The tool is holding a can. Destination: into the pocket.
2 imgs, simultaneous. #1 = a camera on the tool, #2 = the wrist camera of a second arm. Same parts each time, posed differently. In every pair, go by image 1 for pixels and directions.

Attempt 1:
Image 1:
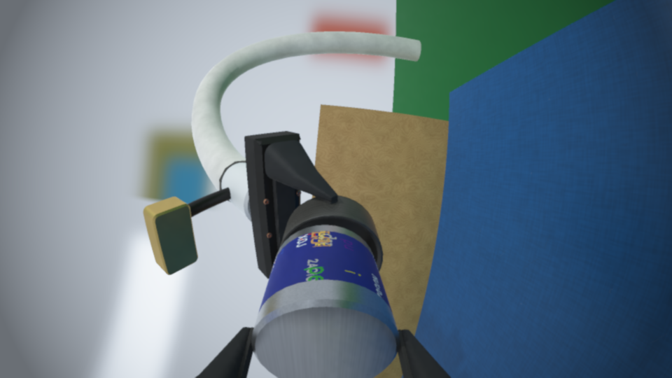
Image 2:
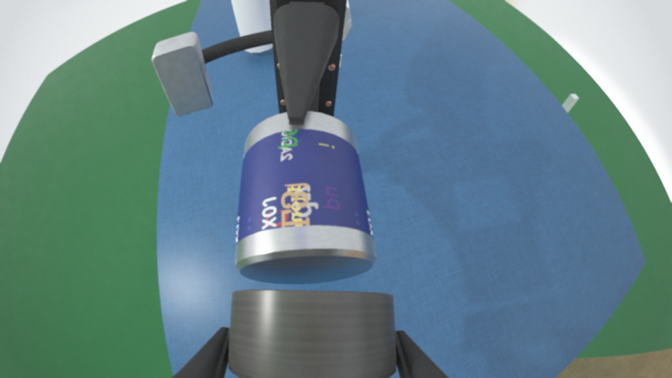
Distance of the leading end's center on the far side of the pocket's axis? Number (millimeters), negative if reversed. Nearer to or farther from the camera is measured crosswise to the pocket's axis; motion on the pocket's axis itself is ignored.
-3
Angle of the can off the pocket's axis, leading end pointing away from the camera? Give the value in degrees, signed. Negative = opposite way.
5
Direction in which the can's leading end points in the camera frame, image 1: [-0.03, -0.25, 0.97]

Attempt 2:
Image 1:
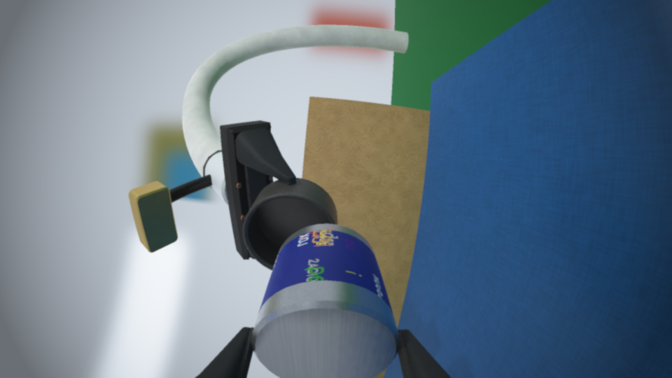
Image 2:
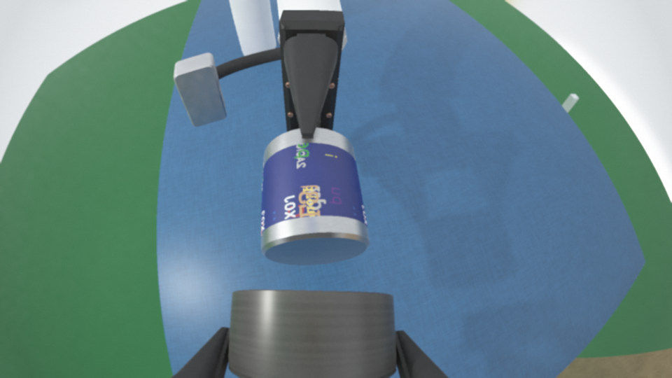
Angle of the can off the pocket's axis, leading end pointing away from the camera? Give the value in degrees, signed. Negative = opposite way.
5
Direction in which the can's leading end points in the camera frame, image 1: [-0.01, -0.27, 0.96]

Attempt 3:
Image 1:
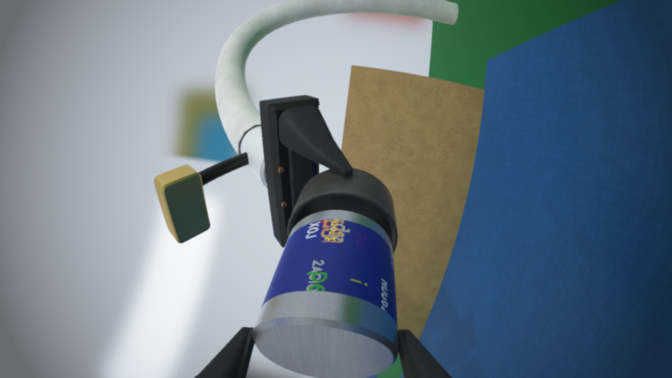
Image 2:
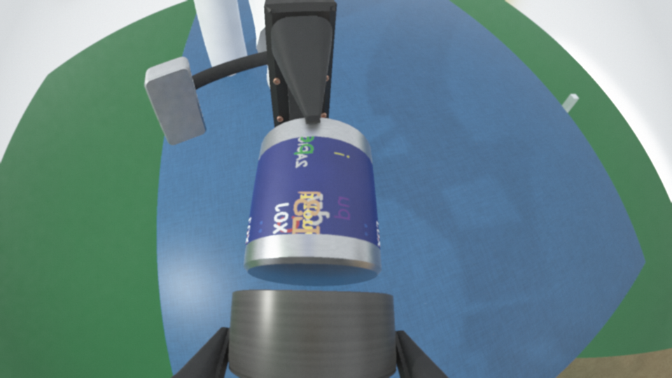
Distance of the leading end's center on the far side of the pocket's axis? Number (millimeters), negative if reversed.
0
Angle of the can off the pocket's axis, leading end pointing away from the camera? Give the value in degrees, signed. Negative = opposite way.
0
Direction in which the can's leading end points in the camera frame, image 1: [0.12, -0.48, 0.87]
